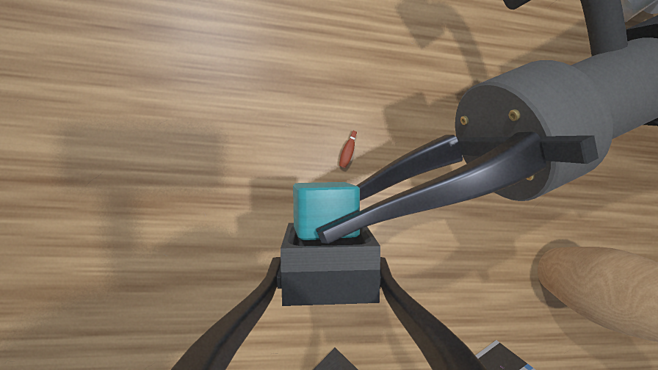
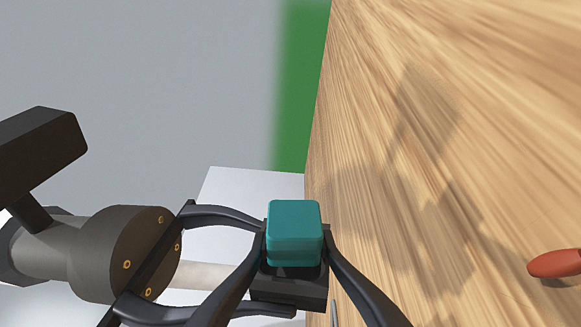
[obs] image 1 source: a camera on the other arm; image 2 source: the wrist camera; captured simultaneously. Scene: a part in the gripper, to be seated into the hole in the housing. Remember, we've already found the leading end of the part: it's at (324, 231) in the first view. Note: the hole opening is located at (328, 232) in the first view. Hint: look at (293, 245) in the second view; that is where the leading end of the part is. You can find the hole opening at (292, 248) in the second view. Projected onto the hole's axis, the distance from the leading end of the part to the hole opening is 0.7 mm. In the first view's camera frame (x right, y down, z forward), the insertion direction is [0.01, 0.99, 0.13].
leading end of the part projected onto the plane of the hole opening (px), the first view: (324, 232)
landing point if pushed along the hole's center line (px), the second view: (293, 246)
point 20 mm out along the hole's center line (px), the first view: (328, 189)
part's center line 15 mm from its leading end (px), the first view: (324, 198)
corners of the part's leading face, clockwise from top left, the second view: (270, 227), (314, 227), (318, 265), (268, 265)
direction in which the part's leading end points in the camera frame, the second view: [-0.02, 0.81, 0.58]
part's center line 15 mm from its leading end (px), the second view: (293, 226)

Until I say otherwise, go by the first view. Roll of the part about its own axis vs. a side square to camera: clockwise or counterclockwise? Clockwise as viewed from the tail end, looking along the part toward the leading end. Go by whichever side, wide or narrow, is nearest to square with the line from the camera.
counterclockwise

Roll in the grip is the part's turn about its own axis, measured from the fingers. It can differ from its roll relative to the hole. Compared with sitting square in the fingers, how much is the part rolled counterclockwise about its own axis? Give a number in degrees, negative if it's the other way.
0
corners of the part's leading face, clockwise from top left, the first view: (295, 226), (344, 224), (359, 236), (300, 240)

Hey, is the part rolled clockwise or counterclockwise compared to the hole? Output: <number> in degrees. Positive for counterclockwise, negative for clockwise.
9

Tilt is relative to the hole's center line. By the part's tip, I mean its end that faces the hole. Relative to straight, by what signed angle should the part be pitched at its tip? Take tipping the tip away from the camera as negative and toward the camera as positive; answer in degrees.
-2°

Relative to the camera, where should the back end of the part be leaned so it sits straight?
Toward the camera

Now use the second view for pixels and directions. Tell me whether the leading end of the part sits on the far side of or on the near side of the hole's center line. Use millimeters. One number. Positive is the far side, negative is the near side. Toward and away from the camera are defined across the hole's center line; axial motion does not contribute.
2

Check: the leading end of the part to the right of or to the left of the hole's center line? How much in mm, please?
0 mm
